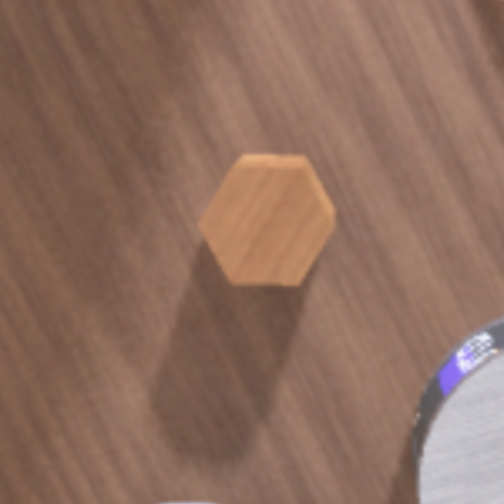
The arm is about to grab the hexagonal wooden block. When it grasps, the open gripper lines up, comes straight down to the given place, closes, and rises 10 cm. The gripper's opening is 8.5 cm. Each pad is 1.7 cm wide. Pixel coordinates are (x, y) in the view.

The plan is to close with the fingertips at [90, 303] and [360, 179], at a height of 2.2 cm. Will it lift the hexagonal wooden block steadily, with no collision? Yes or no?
Yes
